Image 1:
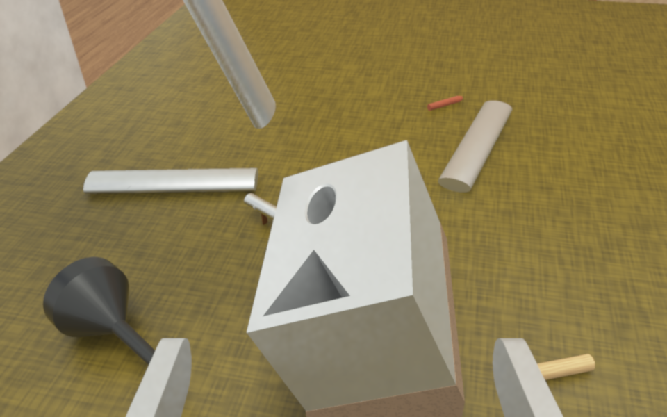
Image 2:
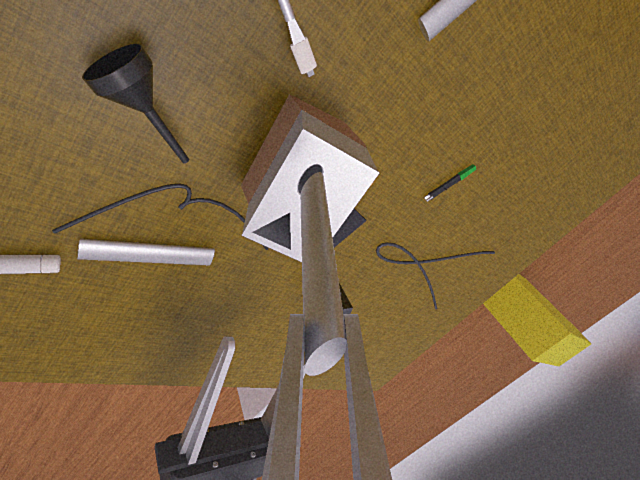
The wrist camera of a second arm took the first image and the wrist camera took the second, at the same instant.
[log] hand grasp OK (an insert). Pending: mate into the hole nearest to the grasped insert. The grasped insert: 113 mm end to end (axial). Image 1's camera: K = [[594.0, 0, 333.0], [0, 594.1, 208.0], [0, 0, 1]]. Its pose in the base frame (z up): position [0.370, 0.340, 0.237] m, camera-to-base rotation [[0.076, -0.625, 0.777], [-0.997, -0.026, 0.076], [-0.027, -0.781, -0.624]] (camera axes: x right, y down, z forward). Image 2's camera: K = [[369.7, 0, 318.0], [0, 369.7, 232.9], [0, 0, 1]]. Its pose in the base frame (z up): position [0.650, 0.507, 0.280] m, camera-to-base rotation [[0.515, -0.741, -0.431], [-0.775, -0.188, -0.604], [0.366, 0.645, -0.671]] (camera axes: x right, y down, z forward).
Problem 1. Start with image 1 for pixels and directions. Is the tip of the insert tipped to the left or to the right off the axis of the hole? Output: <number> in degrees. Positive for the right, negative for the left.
0

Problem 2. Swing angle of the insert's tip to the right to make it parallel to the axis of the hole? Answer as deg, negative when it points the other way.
0

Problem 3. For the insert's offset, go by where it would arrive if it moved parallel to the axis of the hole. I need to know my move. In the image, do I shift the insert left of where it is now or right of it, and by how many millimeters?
Right of it, 3 mm

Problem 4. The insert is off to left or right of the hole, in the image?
Left

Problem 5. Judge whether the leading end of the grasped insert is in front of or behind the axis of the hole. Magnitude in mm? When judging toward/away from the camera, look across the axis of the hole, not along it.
Behind, 14 mm

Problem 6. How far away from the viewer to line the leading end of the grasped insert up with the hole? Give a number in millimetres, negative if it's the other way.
-14

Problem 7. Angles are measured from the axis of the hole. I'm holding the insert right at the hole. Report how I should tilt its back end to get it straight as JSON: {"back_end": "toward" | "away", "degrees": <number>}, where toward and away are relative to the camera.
{"back_end": "away", "degrees": 4}

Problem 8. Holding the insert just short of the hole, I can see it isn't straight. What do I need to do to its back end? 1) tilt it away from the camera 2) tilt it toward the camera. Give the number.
1

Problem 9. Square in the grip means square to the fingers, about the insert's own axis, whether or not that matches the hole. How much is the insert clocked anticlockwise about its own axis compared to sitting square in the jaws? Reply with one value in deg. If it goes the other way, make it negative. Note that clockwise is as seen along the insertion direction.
-30
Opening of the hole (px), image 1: (320,203)
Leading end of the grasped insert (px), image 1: (264,112)
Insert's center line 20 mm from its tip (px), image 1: (241,70)
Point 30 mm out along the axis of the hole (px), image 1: (289,146)
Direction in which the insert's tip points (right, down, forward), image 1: [0.36, 0.70, 0.61]
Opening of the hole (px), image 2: (310,180)
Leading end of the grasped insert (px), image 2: (311,187)
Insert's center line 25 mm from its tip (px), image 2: (313,211)
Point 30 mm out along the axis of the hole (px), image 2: (312,200)
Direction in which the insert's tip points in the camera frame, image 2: [-0.05, -0.59, 0.81]
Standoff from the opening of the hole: 42 mm
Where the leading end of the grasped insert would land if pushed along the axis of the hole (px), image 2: (309,161)
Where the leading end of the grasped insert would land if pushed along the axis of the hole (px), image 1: (307,191)
